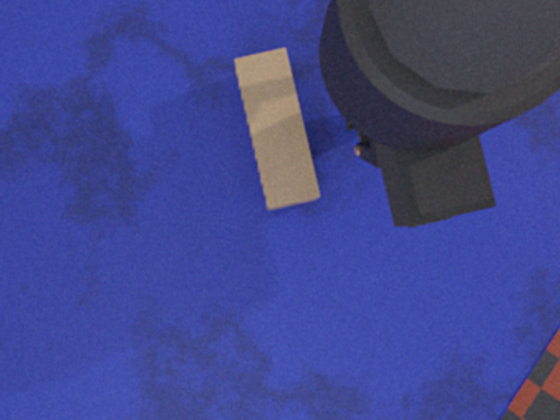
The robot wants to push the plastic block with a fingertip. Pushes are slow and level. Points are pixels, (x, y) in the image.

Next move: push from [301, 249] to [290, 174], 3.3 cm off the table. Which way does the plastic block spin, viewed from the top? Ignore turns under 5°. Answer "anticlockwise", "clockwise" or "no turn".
no turn
